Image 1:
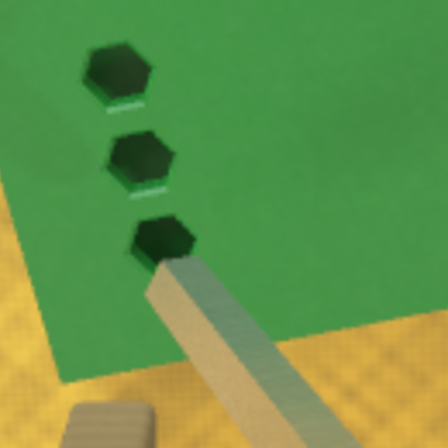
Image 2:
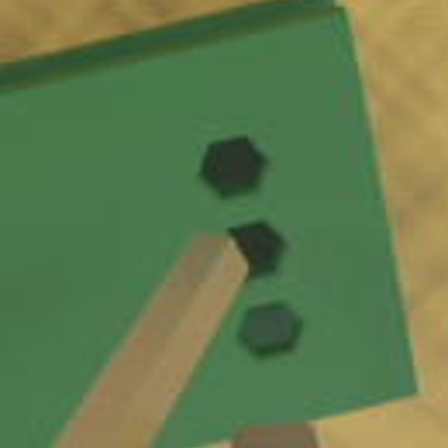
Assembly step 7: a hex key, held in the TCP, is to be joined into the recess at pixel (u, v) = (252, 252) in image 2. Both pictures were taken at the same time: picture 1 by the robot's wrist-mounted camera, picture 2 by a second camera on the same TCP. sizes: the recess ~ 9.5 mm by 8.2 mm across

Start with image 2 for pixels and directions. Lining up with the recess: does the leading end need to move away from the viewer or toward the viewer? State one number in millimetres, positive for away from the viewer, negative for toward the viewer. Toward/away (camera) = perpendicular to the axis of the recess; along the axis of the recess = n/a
9
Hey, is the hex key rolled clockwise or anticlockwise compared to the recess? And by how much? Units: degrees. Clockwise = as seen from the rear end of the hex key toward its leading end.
12 deg clockwise
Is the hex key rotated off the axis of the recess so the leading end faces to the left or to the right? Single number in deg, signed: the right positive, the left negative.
22
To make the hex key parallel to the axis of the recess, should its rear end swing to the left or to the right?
right
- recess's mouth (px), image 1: (140, 163)
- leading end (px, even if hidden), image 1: (179, 287)
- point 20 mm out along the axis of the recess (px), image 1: (120, 227)
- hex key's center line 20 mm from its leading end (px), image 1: (230, 353)
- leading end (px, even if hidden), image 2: (214, 261)
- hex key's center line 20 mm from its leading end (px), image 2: (161, 347)
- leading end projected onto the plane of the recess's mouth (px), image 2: (201, 199)
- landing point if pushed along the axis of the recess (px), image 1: (192, 219)
